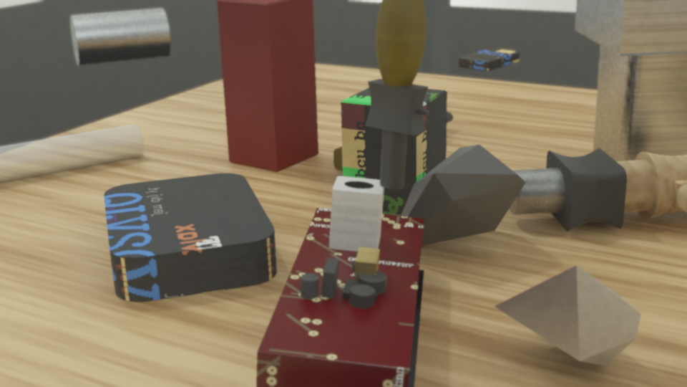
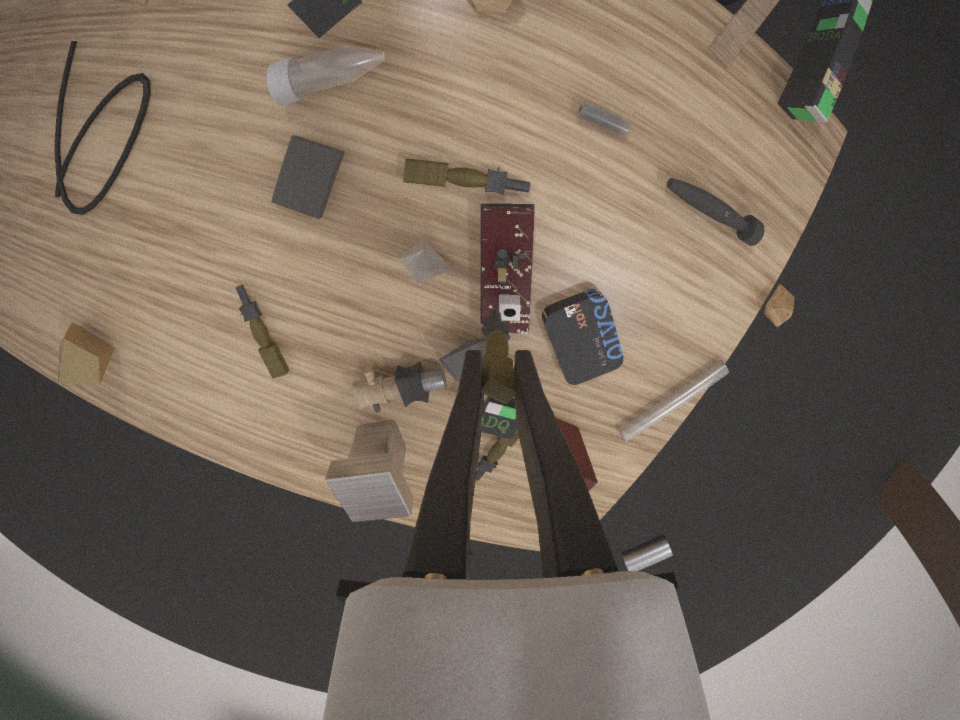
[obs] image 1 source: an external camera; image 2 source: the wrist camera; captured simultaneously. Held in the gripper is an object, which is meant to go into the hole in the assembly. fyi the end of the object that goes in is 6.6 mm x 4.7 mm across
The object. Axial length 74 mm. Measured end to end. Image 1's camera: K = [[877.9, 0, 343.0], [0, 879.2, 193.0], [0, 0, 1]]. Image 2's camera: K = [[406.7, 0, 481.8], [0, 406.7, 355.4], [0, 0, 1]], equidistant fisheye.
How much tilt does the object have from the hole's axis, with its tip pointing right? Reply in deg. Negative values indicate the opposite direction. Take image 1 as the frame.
1
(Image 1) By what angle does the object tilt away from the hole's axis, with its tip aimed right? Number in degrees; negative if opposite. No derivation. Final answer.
1
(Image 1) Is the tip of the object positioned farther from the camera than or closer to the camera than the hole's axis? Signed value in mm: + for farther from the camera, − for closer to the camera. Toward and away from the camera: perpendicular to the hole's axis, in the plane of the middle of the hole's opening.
-0.1
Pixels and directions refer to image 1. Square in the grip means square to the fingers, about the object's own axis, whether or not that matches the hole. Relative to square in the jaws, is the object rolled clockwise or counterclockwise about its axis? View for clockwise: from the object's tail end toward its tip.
clockwise
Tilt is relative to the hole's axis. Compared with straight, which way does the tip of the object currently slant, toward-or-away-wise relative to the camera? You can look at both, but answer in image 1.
Toward the camera
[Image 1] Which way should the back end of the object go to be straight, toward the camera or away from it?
Toward the camera, by 3°.
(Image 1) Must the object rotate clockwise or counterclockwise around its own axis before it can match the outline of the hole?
counterclockwise
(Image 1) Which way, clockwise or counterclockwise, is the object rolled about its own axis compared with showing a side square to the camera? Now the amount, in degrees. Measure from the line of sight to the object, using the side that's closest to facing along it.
clockwise, 33°
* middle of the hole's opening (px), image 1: (359, 184)
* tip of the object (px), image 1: (391, 186)
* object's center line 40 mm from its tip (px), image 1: (401, 22)
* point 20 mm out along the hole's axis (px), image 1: (364, 106)
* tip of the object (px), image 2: (495, 313)
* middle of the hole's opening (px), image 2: (509, 312)
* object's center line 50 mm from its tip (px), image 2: (497, 361)
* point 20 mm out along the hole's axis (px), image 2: (510, 327)
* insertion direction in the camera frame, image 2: [0.04, -0.50, 0.87]
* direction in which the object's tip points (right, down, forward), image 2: [0.01, -0.55, 0.84]
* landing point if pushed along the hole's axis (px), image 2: (495, 313)
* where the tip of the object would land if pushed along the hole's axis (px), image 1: (391, 187)
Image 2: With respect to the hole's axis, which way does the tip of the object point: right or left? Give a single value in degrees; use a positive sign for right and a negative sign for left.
-1
